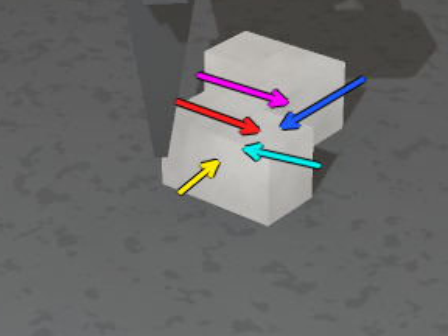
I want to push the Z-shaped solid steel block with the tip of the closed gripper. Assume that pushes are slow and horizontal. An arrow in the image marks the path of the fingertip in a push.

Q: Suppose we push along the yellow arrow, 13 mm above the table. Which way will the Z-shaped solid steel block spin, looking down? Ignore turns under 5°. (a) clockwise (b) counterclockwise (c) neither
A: c
